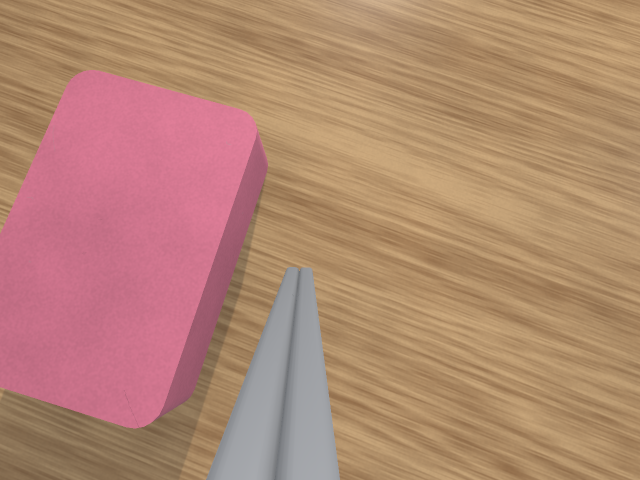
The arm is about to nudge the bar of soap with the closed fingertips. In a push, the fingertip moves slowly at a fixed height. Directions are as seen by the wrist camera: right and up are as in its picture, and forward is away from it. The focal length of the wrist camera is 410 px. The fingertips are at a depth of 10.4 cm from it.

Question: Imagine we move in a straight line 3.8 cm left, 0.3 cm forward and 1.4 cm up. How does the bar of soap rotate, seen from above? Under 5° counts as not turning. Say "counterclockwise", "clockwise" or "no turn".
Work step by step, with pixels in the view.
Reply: The push goes from (299, 284) to (156, 229).
In the view, it goes mostly left.
The center of mass is at (133, 242). Projected to the push's height, it's at (127, 240).
The push's line passes above the center of mass.
Pushing left, above the center of mass, turns it counterclockwise.
Answer: counterclockwise

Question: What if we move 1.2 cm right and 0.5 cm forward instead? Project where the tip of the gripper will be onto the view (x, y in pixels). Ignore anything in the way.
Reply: (347, 282)

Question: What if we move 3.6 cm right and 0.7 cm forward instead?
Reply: (434, 281)

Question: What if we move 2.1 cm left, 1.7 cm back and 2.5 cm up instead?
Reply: (198, 176)
